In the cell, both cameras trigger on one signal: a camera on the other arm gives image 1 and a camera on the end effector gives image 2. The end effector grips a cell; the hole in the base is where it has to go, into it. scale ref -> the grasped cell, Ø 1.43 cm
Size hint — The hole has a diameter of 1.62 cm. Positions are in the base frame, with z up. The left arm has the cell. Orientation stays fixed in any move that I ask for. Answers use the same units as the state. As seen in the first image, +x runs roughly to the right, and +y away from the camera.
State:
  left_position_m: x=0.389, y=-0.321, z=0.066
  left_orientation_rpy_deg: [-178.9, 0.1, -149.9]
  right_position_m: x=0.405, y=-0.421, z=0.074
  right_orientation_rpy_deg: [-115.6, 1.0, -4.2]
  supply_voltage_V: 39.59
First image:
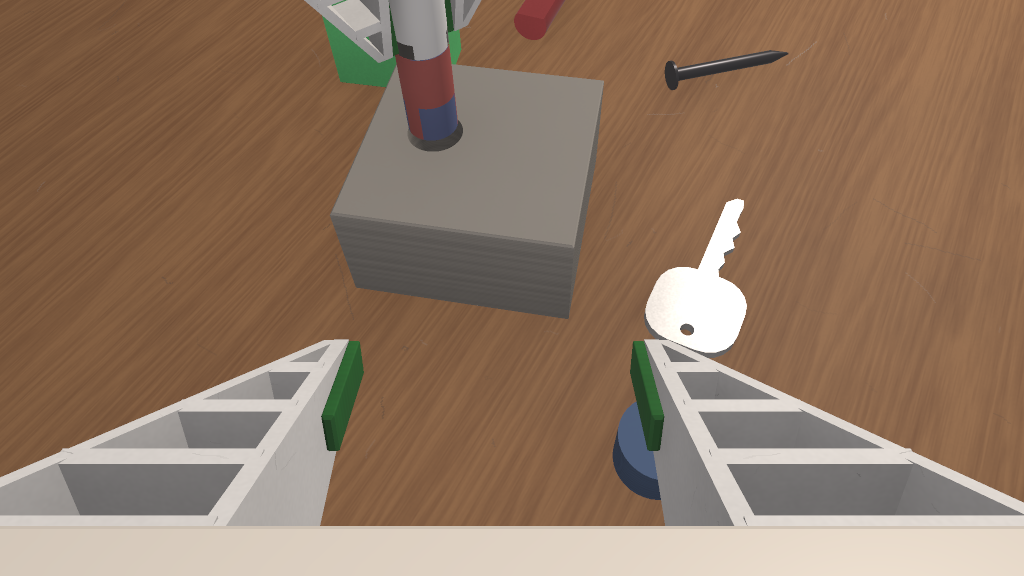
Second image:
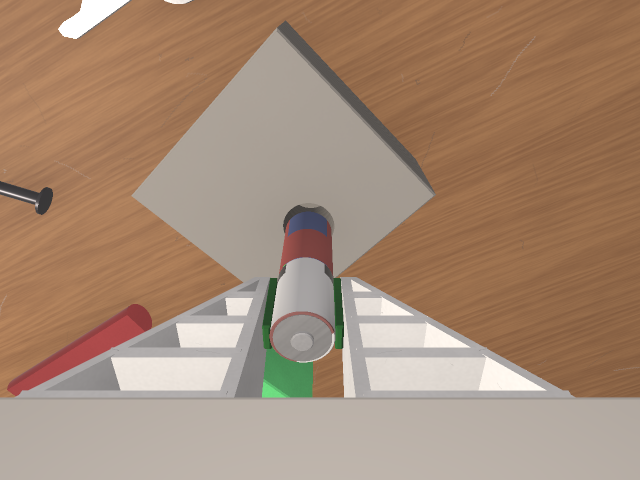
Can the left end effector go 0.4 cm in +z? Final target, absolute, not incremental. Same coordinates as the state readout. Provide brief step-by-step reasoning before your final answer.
Now at x=0.389, y=-0.321, z=0.066
Move by x=0.000, y=0.000, z=0.004
x: 0.389 + 0.000 = 0.389
y: -0.321 + 0.000 = -0.321
z: 0.066 + 0.004 = 0.070
So: x=0.389, y=-0.321, z=0.070
